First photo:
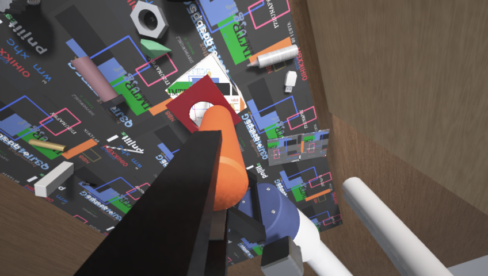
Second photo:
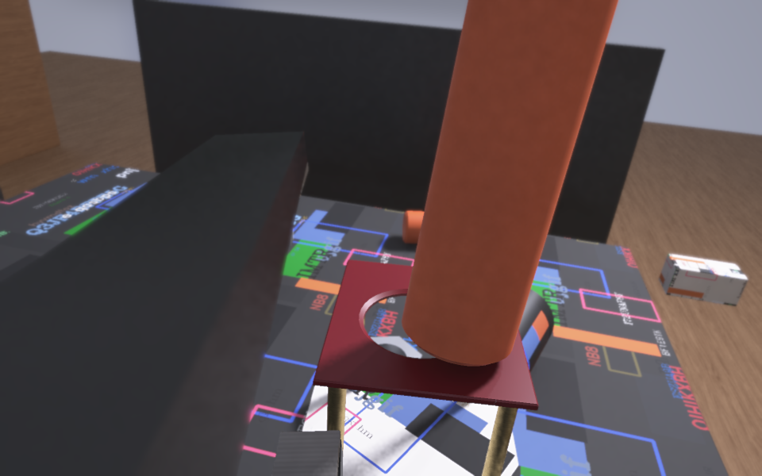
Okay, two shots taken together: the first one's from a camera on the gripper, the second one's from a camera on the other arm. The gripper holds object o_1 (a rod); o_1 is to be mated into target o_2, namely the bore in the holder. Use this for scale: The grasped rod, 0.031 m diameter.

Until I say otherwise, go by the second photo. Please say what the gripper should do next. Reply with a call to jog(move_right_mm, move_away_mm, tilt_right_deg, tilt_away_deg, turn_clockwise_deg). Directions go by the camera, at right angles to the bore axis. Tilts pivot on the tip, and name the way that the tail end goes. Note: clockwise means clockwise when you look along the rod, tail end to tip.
jog(-11.5, 9.1, -4, -7, 0)
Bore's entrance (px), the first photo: (204, 115)
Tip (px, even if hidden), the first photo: (217, 118)
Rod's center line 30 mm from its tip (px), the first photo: (217, 127)
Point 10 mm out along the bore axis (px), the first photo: (203, 119)
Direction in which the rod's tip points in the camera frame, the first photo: [-0.13, -0.37, 0.92]
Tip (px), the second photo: (455, 336)
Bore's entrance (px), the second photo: (416, 320)
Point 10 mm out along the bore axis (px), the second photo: (420, 292)
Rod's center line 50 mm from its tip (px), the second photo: (499, 161)
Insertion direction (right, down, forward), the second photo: [-0.07, 0.89, 0.45]
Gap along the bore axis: 3.3 mm
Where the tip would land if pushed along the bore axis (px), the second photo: (453, 345)
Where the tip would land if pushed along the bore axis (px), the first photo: (217, 117)
